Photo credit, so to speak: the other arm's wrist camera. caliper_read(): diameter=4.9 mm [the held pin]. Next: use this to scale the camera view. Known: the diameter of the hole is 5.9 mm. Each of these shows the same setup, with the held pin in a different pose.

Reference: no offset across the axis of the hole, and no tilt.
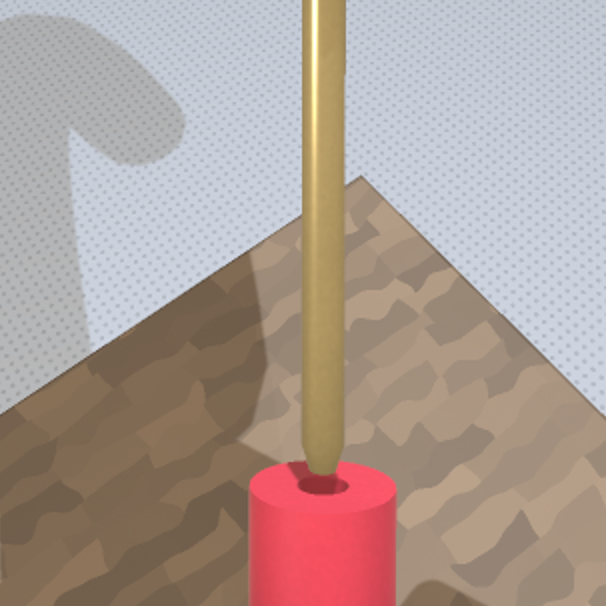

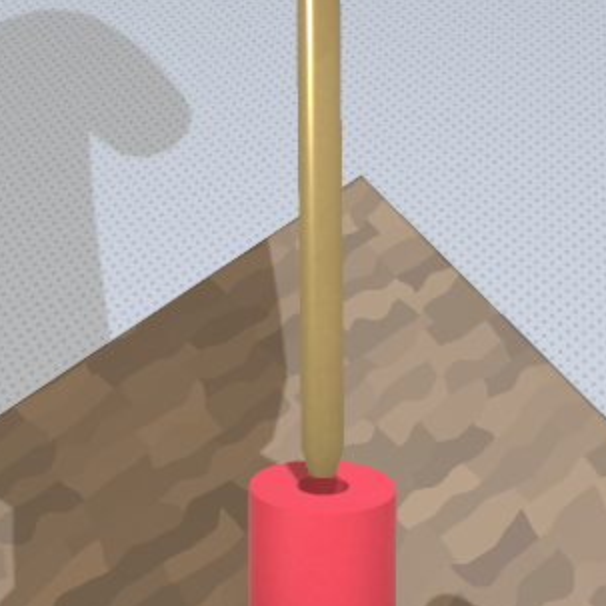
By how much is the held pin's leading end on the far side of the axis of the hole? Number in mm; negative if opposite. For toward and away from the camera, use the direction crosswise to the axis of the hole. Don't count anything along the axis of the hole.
0.0
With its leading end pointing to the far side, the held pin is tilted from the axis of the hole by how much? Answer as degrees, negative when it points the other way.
0
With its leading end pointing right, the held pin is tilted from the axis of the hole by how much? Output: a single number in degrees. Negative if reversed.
1
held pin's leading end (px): [322, 473]
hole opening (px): [322, 485]
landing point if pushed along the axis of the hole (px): [322, 485]
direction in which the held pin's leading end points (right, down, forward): [0.01, 1.00, 0.02]

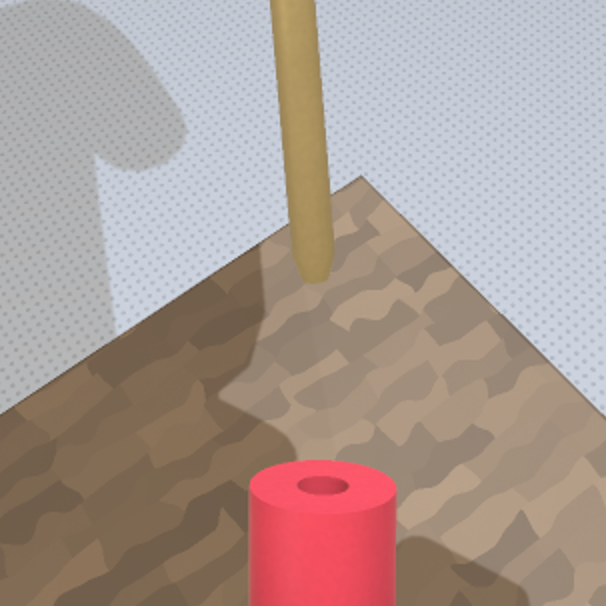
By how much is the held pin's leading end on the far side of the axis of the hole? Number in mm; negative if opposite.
-0.9
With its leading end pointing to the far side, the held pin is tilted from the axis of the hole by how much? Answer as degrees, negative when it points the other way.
8
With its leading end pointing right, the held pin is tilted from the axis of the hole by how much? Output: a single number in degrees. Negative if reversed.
5
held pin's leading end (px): [315, 279]
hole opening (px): [322, 485]
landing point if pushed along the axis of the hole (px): [315, 488]
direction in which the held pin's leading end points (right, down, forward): [0.09, 0.98, 0.16]

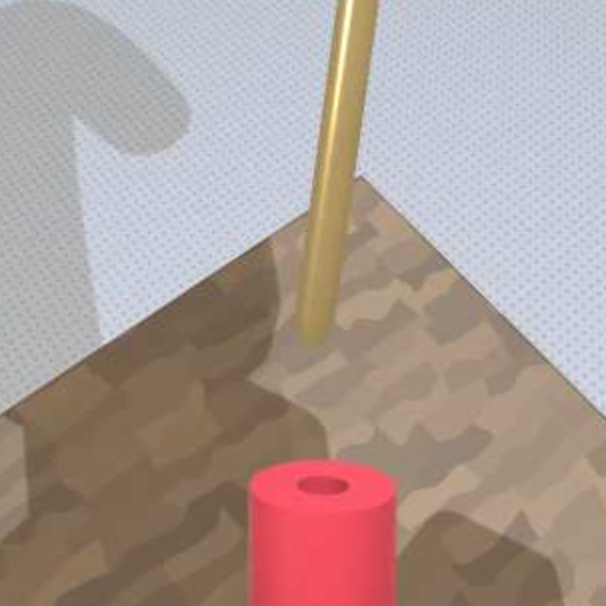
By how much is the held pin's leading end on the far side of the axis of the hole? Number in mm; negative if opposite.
9.8
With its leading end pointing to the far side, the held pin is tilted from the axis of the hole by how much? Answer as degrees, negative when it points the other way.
2
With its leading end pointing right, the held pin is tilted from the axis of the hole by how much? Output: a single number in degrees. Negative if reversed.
-8
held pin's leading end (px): [311, 342]
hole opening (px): [322, 485]
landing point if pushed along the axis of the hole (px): [311, 455]
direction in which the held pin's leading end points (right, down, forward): [-0.13, 0.99, 0.07]

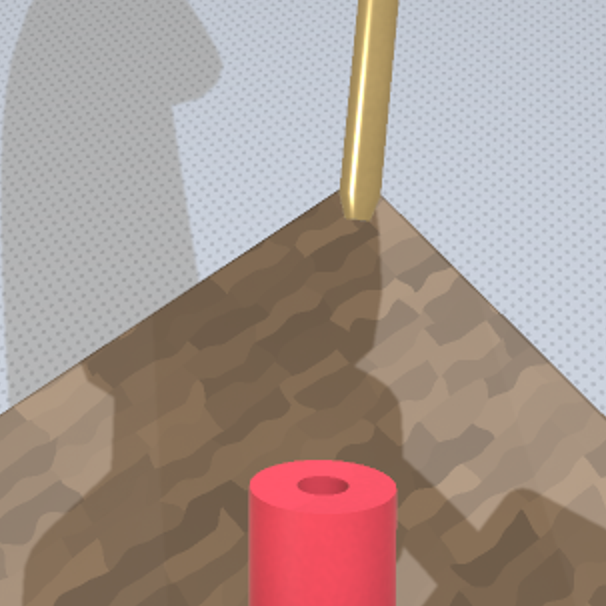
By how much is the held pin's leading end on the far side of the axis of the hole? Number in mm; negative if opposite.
6.1
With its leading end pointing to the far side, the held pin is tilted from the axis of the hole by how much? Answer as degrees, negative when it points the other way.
-10
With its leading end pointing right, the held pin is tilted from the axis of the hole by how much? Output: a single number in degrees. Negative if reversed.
-5
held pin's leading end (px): [357, 219]
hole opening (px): [322, 485]
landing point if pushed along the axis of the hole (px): [356, 467]
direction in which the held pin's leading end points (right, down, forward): [-0.11, 0.98, -0.14]

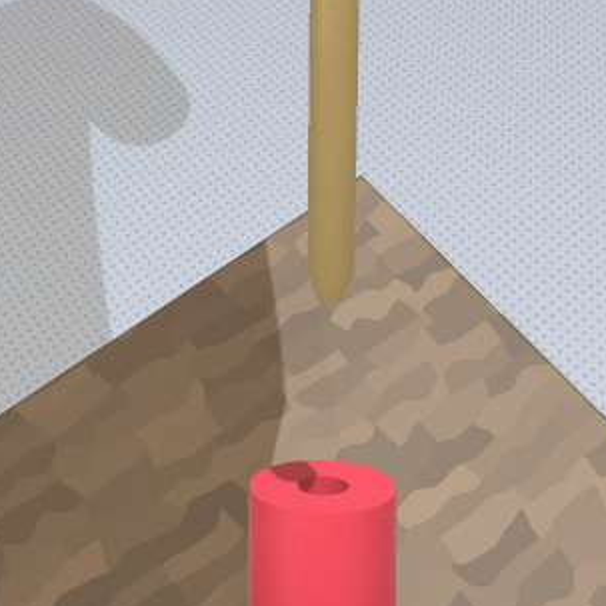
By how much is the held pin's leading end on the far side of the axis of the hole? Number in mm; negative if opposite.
-10.3
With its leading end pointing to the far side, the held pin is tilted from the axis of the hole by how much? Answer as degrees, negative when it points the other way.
11
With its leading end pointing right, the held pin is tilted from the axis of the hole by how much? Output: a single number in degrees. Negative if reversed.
-1
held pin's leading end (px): [330, 297]
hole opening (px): [322, 485]
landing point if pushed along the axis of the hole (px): [330, 522]
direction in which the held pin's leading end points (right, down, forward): [0.00, 0.98, 0.22]

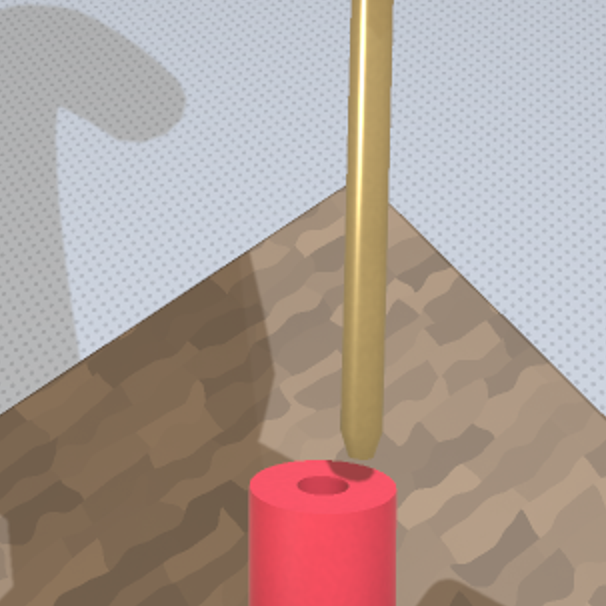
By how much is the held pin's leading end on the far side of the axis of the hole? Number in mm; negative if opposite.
1.3
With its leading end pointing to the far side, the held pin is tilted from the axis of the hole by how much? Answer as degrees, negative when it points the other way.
-4
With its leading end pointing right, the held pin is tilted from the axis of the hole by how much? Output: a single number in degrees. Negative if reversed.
-1
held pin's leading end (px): [360, 456]
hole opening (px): [322, 485]
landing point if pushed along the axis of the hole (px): [360, 482]
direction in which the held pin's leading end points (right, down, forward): [-0.03, 1.00, -0.04]

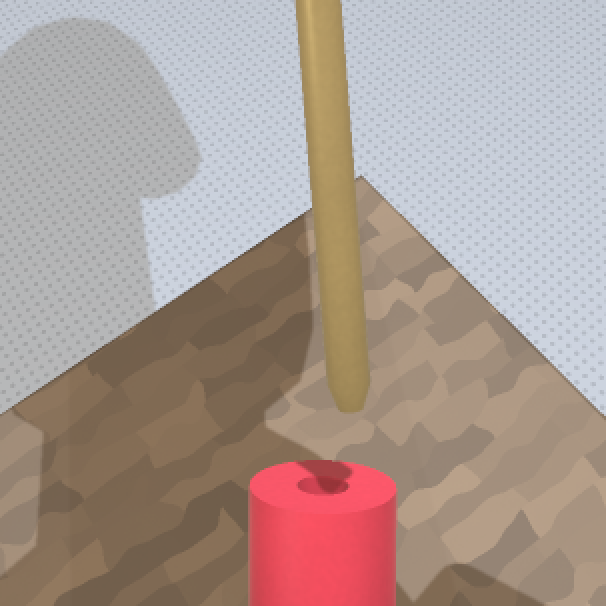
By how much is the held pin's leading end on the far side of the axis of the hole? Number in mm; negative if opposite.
-1.9
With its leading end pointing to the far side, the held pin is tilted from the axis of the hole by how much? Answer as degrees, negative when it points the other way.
7
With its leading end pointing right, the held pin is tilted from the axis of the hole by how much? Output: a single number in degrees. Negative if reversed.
5
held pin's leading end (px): [350, 407]
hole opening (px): [322, 485]
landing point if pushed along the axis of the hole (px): [350, 492]
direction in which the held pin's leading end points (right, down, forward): [0.09, 0.99, 0.15]
